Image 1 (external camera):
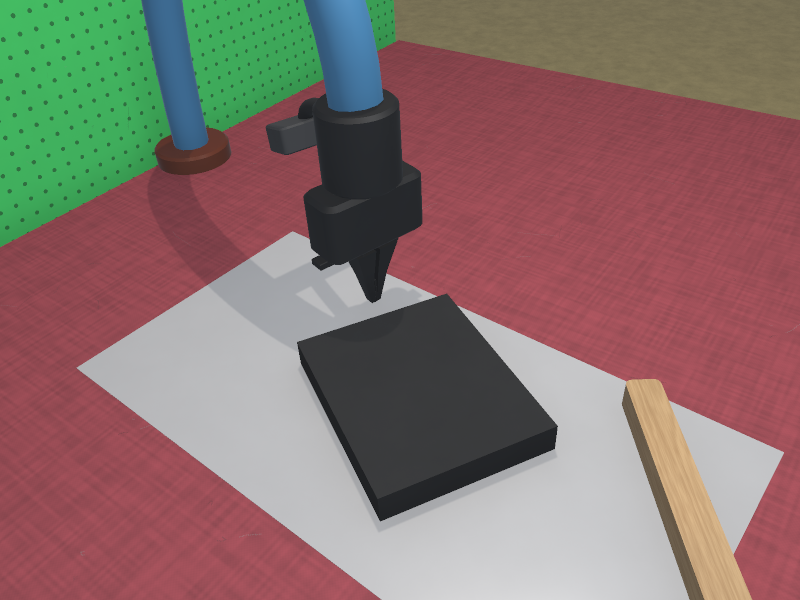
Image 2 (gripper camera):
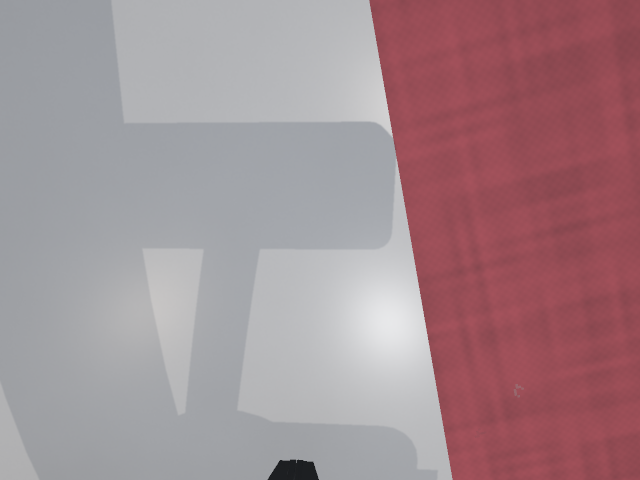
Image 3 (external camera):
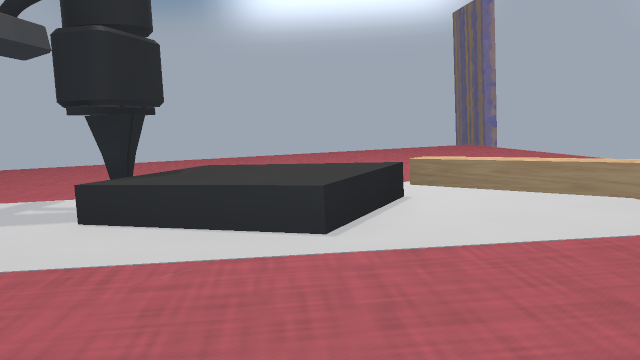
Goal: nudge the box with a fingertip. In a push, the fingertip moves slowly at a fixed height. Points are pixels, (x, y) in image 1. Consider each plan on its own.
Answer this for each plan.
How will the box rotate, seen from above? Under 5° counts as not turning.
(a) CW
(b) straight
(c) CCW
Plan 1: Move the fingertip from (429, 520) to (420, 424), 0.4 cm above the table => b
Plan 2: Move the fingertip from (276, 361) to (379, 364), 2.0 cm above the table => a
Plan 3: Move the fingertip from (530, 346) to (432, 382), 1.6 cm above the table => b
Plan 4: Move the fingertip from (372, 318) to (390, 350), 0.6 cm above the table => b
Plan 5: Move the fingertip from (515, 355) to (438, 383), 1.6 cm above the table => b
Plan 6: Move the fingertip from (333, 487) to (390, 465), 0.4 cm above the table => c
